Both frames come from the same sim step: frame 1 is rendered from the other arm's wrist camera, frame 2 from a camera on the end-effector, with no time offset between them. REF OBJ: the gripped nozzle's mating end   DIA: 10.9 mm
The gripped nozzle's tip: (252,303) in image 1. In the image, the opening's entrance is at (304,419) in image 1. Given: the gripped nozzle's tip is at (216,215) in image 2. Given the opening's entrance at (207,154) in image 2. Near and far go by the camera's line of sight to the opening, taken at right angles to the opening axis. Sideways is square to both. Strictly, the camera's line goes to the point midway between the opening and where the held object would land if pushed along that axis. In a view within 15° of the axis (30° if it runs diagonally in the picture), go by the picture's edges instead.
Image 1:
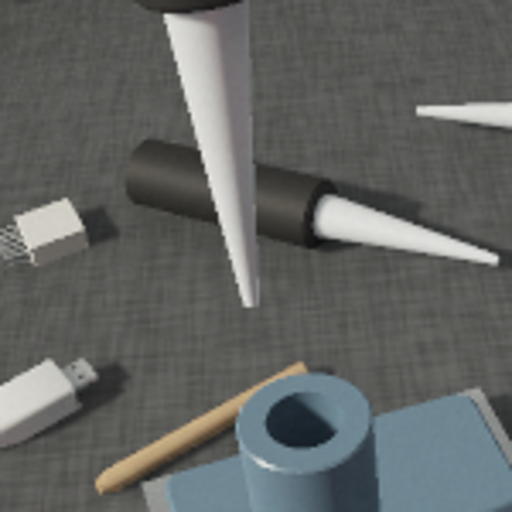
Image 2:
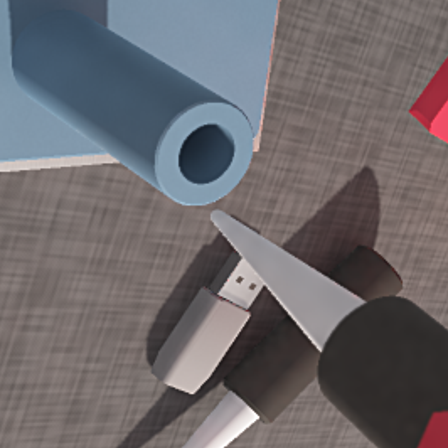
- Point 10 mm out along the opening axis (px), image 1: (297,370)
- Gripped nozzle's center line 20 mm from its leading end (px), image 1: (231,179)
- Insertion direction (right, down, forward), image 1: [-0.03, 0.68, 0.74]
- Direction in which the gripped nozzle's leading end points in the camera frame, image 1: [0.01, 0.75, 0.66]
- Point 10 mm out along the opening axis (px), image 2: (239,175)
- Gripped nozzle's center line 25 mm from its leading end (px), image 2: (292,281)
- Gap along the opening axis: 17 mm
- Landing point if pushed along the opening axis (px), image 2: (161,177)
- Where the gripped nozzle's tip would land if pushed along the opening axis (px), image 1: (265,387)
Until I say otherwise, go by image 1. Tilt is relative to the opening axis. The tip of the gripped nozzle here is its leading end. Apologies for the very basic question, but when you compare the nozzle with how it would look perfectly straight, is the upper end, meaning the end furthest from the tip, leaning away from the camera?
Yes
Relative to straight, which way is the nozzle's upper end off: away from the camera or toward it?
Its upper end is off away from the camera.
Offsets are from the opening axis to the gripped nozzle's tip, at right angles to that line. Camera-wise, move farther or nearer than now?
Nearer
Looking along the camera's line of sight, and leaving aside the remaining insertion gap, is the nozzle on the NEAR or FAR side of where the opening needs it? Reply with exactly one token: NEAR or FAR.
FAR
